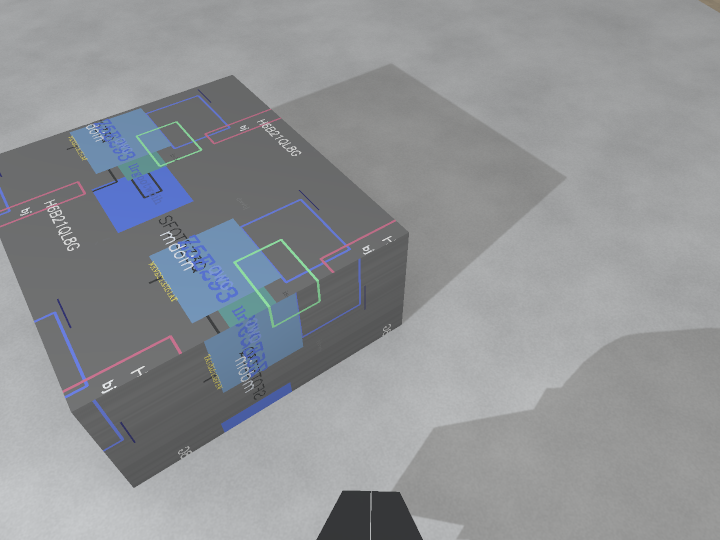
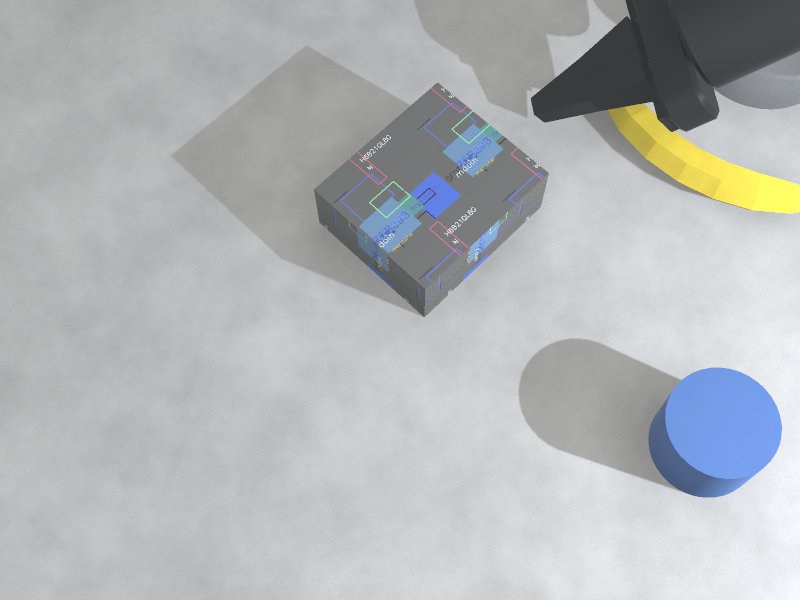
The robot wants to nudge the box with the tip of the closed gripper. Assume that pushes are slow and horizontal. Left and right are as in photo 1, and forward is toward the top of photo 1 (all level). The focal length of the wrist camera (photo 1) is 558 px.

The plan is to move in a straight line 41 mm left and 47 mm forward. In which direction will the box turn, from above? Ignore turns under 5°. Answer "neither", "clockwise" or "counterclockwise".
neither

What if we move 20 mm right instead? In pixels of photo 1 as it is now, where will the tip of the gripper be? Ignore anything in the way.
(449, 511)

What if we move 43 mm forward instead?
(368, 363)

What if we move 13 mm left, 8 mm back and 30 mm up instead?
(307, 502)
